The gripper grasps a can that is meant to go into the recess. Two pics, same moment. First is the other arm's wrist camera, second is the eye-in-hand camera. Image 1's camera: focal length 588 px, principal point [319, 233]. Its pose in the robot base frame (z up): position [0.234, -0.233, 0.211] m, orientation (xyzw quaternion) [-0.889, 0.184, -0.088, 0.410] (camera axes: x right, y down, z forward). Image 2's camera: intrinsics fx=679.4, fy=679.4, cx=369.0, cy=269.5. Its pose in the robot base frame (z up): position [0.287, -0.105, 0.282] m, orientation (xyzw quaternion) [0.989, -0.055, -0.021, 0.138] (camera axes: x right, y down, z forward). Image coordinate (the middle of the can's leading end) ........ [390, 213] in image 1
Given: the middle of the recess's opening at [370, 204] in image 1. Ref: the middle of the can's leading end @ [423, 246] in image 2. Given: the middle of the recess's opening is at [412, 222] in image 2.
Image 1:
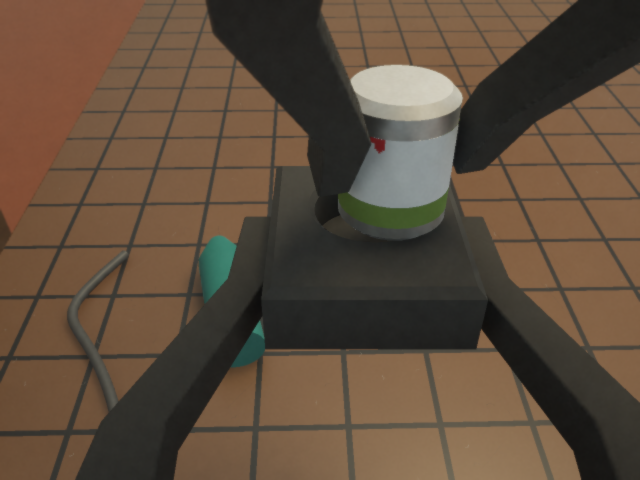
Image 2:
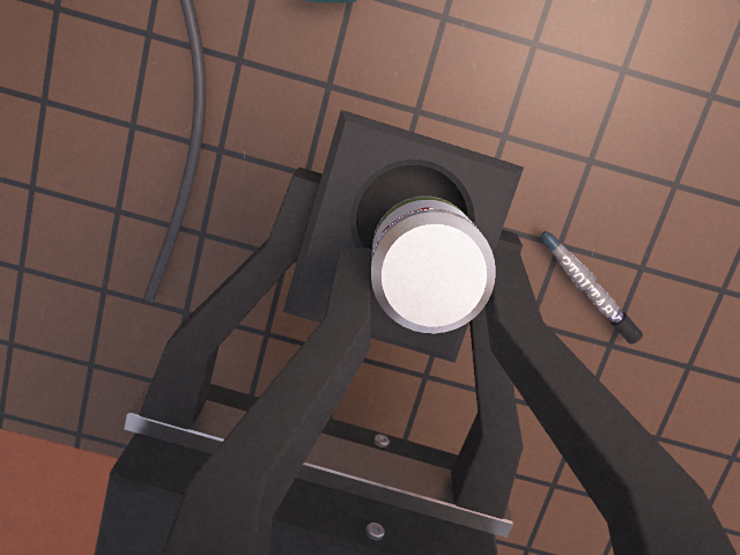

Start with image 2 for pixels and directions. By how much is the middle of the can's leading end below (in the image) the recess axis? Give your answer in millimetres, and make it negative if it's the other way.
+5.5
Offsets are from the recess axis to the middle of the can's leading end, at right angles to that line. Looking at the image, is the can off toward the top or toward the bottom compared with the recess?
It's off toward the bottom of the image.
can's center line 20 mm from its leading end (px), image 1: [397, 134]
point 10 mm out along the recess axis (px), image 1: [372, 167]
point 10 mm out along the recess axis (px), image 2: [414, 229]
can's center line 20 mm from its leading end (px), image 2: [429, 264]
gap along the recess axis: 0.4 mm
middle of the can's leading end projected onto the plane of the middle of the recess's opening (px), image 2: [423, 245]
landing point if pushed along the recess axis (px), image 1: [390, 215]
